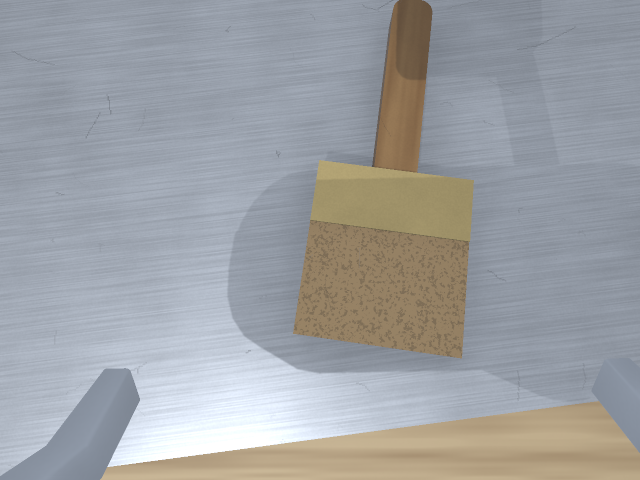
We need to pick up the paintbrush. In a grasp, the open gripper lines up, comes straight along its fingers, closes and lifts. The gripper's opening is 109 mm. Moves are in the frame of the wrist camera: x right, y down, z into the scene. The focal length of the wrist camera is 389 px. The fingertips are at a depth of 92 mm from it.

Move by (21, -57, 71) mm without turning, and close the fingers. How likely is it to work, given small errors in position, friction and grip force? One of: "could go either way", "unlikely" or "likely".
likely
